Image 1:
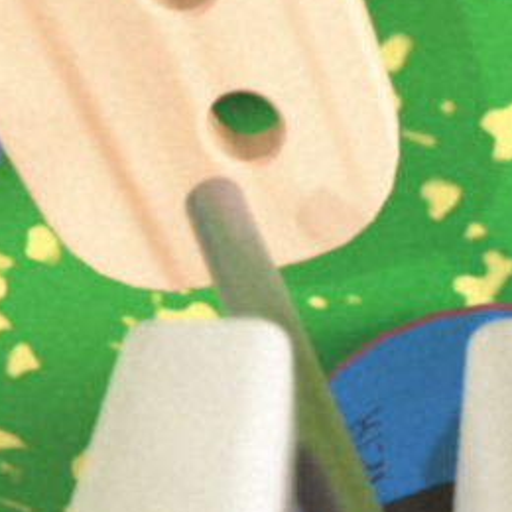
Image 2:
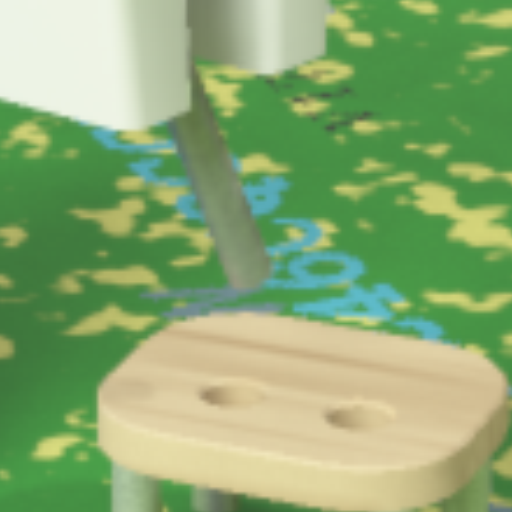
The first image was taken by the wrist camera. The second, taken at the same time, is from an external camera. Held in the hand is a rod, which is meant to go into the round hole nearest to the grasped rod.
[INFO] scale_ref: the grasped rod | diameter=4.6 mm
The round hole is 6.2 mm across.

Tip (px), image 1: [214, 203]
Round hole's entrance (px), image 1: [242, 130]
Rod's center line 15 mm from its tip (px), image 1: [272, 344]
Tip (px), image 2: [251, 275]
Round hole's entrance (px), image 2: [234, 392]
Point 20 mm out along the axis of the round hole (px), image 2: [234, 203]
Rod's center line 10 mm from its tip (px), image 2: [219, 192]
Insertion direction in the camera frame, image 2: [0.01, 0.90, 0.45]
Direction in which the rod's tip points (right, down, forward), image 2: [0.32, 0.76, 0.57]
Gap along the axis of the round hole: 12.6 mm
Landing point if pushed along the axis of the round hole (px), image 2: [250, 393]
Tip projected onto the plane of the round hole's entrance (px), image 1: [229, 114]
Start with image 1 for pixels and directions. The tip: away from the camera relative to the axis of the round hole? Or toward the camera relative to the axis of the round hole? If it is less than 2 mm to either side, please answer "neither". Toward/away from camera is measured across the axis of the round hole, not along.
neither
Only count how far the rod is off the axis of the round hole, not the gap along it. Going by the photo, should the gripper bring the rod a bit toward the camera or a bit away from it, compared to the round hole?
A bit away from the camera, 1.1 mm.
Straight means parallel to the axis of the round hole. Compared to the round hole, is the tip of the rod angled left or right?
Left.
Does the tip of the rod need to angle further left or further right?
Further right
